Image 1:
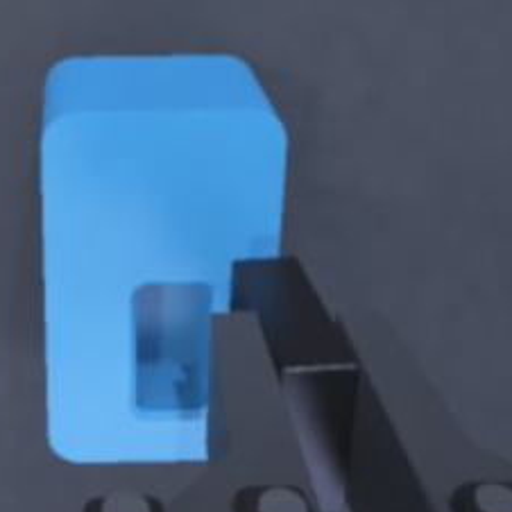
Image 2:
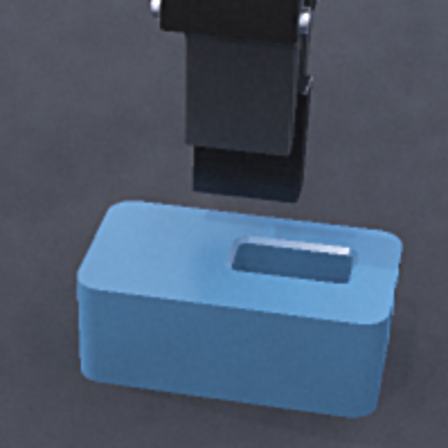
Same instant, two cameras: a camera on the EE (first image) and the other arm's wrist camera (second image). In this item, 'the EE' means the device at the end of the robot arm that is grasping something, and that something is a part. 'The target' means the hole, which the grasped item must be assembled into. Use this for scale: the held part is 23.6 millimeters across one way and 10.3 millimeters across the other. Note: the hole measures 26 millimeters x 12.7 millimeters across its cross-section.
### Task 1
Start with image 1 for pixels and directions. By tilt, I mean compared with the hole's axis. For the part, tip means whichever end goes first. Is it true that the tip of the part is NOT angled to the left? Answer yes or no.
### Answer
no

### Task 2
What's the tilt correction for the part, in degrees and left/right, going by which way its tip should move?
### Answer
3.5° right

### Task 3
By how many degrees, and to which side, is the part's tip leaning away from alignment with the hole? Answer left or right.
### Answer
3.5 degrees, left

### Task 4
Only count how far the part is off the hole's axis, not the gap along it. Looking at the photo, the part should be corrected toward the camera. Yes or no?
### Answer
No

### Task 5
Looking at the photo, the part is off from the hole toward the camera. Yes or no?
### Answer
Yes

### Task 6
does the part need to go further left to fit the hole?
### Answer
yes
